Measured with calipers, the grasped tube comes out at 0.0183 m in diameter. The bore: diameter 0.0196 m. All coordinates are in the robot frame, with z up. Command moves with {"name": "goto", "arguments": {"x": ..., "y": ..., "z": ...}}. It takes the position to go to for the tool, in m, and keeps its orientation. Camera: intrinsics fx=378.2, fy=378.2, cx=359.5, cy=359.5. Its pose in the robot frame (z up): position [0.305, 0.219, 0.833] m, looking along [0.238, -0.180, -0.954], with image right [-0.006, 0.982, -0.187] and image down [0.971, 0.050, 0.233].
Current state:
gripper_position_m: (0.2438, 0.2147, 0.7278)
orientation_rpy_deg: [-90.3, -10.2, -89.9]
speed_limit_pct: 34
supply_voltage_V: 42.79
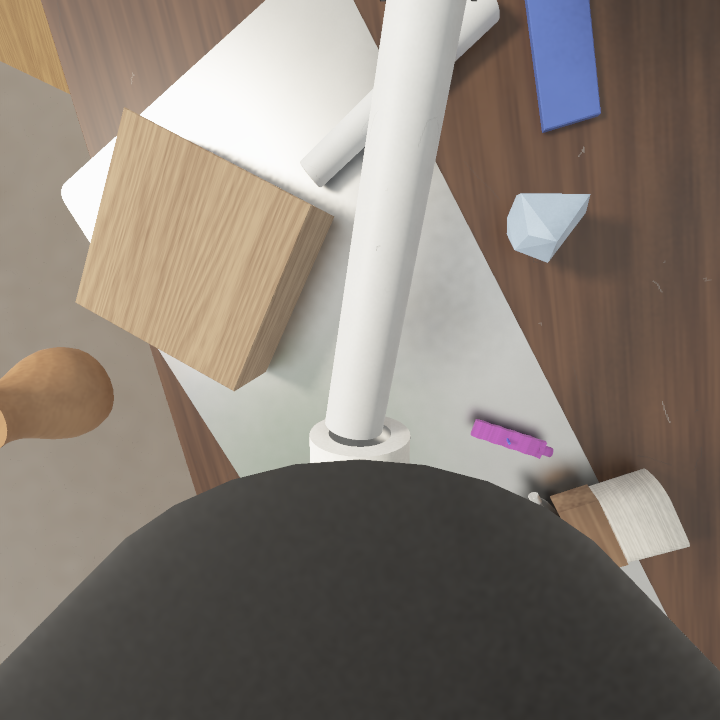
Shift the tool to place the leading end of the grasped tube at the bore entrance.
{"name": "goto", "arguments": {"x": 0.2454, "y": 0.2169, "z": 0.7292}}
